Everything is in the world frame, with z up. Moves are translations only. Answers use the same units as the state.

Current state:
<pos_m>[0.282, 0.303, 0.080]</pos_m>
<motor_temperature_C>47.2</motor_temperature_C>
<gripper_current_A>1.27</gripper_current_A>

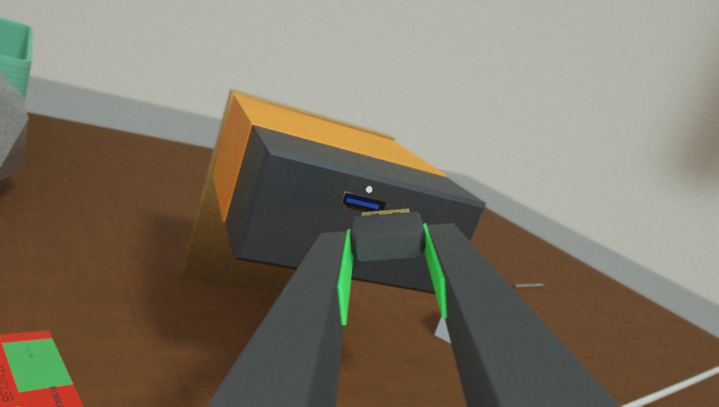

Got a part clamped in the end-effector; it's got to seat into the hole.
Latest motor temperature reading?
47.2 C
